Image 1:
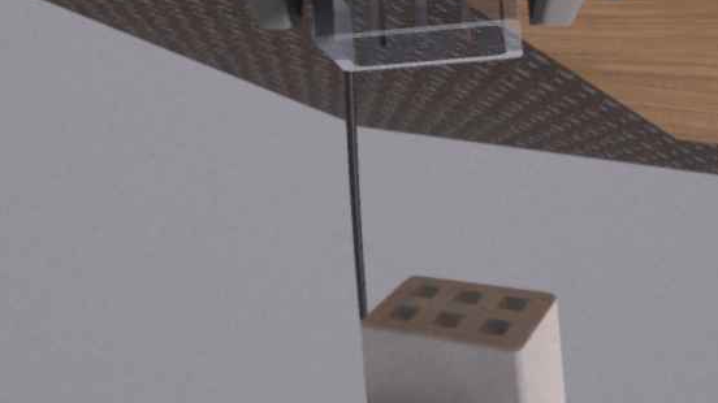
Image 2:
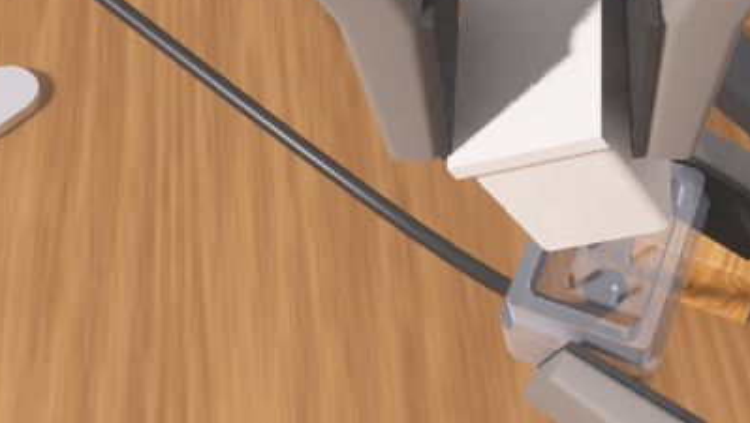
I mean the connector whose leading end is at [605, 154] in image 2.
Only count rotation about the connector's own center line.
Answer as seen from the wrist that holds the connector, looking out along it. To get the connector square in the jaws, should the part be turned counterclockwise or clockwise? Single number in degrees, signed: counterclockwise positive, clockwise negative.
+2
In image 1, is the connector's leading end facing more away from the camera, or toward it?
Toward
